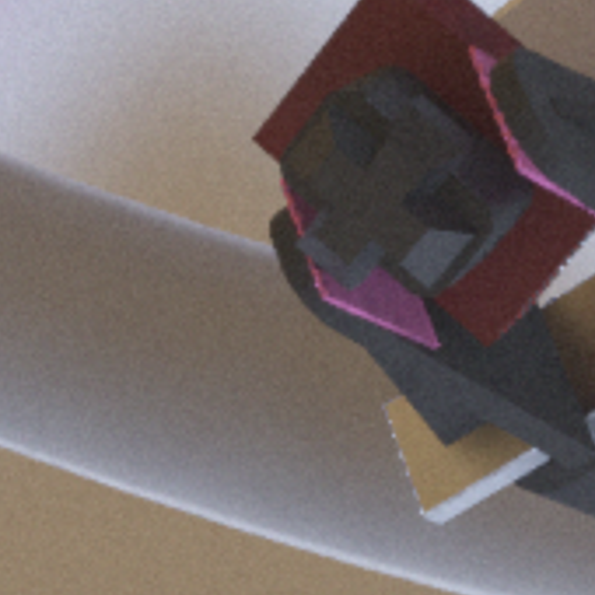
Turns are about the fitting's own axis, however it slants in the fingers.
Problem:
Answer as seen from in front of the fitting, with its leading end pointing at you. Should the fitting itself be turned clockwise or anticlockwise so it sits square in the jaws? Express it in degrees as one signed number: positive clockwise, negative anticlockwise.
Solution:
16
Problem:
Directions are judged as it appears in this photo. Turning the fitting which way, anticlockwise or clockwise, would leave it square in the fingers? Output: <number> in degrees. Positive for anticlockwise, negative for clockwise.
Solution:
-16
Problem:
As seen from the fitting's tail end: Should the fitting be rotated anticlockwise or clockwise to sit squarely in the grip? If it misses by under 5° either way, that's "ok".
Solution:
anticlockwise
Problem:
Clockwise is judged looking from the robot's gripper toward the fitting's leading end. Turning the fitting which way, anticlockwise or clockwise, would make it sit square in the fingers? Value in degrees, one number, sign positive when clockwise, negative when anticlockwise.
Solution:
-16
